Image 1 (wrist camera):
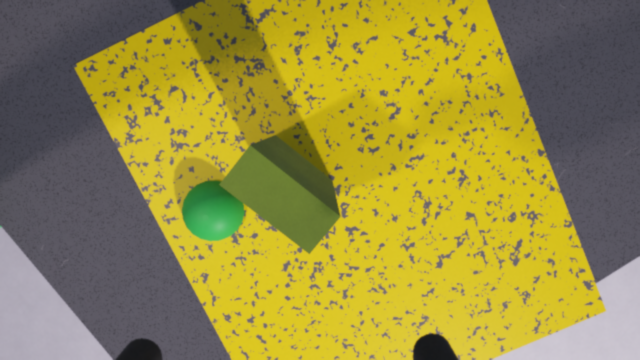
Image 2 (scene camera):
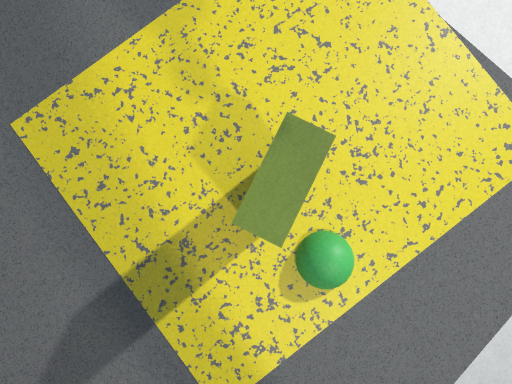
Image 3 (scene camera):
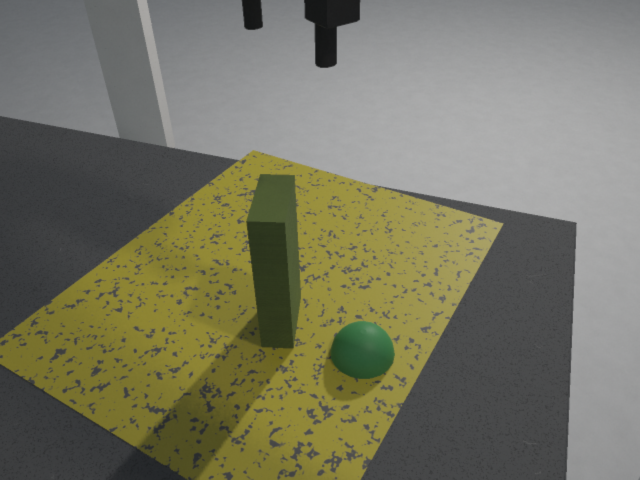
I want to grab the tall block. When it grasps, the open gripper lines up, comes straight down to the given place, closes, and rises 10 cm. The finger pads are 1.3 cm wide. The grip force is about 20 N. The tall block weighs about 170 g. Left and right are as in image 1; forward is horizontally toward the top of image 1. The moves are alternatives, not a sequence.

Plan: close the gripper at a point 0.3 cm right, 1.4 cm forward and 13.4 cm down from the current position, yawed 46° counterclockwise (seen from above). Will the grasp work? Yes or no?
Yes

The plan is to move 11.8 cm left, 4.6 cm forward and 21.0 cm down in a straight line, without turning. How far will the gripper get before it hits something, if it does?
About 11.7 cm

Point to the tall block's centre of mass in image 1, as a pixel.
(288, 182)

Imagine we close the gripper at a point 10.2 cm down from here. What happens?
It slips out of the fingers as they lift.

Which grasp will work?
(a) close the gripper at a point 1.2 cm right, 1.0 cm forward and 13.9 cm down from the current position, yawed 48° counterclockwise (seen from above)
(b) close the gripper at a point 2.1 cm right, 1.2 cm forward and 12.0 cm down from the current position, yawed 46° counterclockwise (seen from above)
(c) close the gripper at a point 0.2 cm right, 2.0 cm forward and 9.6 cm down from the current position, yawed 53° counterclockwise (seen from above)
(a)

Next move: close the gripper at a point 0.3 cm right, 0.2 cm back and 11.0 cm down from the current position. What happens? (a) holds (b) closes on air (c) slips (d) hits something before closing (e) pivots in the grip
c

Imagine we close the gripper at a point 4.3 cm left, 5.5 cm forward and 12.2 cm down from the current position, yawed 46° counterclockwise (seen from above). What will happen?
The fingers miss it, and close on air.

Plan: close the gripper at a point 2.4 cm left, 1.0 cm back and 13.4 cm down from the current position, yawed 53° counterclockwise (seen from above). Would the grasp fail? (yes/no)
yes

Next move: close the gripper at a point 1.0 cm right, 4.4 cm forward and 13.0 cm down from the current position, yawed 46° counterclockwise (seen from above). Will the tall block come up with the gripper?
No.
